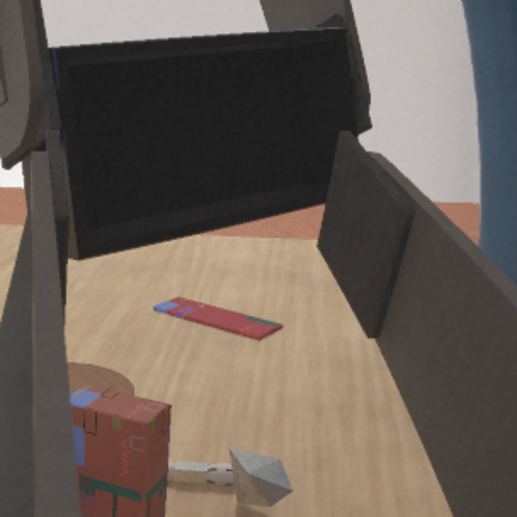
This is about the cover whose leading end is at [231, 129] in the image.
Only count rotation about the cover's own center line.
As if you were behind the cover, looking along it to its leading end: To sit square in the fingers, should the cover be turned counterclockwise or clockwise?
Counterclockwise
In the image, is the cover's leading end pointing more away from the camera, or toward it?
Toward
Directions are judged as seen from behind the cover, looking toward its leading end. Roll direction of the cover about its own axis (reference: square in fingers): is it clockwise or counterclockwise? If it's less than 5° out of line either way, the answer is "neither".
Clockwise
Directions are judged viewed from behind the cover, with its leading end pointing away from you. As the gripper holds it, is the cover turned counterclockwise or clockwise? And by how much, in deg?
Clockwise, 6°
